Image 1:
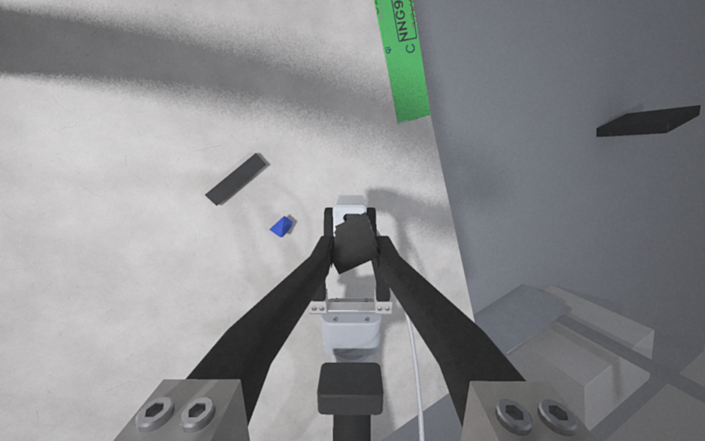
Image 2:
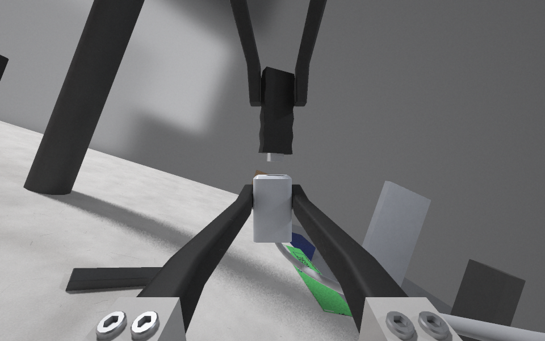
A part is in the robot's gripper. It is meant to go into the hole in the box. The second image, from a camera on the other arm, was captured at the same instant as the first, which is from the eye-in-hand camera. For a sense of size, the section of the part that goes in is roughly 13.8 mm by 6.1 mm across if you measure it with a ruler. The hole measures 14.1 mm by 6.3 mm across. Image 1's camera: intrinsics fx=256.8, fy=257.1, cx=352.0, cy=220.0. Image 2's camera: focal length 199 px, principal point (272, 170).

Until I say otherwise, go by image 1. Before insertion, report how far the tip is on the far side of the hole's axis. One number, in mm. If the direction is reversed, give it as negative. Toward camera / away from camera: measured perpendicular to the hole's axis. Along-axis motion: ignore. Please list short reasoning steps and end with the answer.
Image 1: tip at (352, 221), hole at (352, 218)
Image 2: tip at (275, 161), hole at (275, 175)
Let g be the gap along the axis, d the offset away from image 1's camera, and s the offset to the right in image 1
s ≈ 0.0 mm
In image 1 it looks 2.9 mm out along the axis: 0.27 g + 0.96 d = 2.9
In image 2 it looks 10.5 mm out along the axis: 1.0 g - 0.04 d = 10.5
Solving: g = 10.5 mm, d = 0.1 mm
Final answer: 0.1
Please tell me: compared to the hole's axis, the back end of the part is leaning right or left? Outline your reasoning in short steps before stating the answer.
Tip at (352, 221)
50 mm back along its center line: (354, 245)
If it were straight, that would be at (351, 246)
The difference has a component of 3.0 px right
At about 1.7 px/mm, that's 3.0 / 1.7 = 1.8 mm
Its back end leans asin(1.8 / 50) = 2° that way, so its tip points left
Final answer: Right
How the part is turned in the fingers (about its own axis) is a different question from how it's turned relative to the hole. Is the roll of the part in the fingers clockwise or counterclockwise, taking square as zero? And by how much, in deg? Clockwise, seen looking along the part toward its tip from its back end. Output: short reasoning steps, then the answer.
Across its tip, its midline runs from (344, 225) to (359, 218)
Square in the fingers, that would run from (344, 221) to (360, 221)
So it's rolled about 25° counterclockwise
Final answer: 25° counterclockwise
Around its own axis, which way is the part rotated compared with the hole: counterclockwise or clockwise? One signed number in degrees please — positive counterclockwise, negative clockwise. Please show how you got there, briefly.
Across its tip, its midline runs from (344, 225) to (359, 218)
Matched to the hole, that would run from (344, 221) to (360, 221)
So it's rolled about 25° counterclockwise
Final answer: 25
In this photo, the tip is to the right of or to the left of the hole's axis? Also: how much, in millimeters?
0.0 mm
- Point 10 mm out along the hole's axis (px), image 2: (275, 162)
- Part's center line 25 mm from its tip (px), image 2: (276, 129)
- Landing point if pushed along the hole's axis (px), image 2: (275, 175)
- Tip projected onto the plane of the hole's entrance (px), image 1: (352, 218)
